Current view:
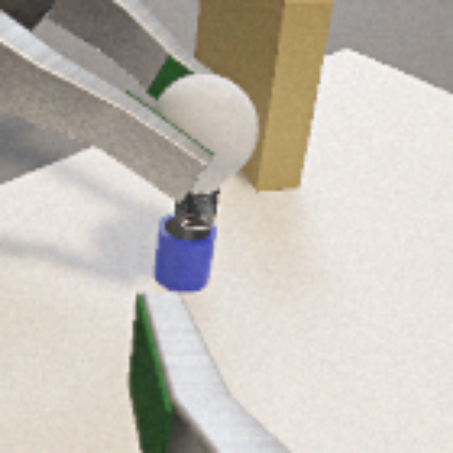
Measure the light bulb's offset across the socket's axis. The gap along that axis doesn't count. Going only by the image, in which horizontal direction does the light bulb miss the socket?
Rightward
